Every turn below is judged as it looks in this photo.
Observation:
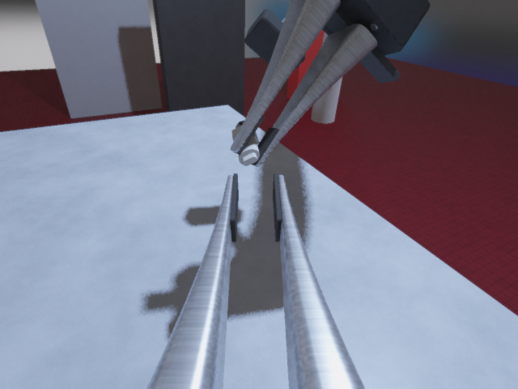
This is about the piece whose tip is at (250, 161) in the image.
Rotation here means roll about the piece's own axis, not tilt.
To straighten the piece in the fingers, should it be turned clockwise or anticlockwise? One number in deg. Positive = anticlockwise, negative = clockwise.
25
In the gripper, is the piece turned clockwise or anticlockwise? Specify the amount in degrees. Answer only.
25 degrees clockwise
